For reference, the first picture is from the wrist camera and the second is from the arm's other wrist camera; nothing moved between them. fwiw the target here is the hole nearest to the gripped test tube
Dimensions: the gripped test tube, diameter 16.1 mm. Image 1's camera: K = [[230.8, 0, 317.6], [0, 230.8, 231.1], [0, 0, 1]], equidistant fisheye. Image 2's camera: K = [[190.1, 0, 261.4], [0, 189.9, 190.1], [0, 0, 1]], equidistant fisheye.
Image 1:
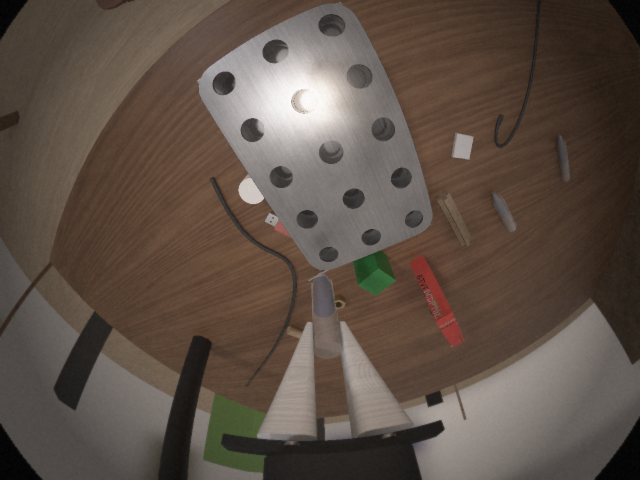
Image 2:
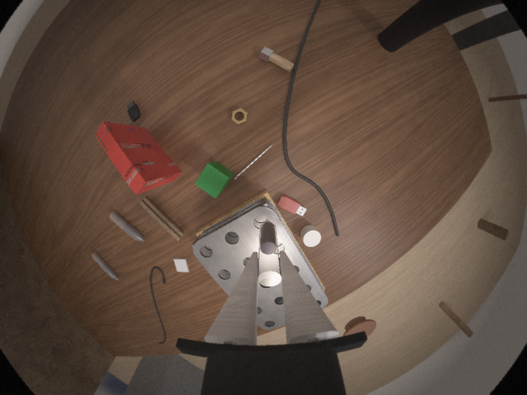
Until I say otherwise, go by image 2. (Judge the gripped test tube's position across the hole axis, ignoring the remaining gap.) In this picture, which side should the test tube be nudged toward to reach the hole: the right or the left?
It should be nudged toward the left.
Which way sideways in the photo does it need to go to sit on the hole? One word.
left
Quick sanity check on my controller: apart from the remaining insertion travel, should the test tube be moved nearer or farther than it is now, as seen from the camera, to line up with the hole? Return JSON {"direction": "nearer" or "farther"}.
{"direction": "farther"}
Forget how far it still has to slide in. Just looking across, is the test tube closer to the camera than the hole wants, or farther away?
closer
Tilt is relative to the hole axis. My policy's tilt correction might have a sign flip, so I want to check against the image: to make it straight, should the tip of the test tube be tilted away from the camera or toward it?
The tip should be tilted away from the camera.
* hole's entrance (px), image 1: [328, 254]
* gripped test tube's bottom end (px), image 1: [321, 274]
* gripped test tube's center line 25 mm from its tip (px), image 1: [322, 293]
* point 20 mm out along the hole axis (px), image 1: [330, 270]
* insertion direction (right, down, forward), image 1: [-0.01, -0.55, 0.84]
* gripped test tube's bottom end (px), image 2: [267, 221]
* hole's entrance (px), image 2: [260, 222]
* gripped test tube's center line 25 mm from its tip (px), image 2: [268, 235]
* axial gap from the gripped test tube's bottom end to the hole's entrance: 17 mm
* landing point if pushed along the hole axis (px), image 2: [266, 216]
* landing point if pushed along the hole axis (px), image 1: [320, 260]
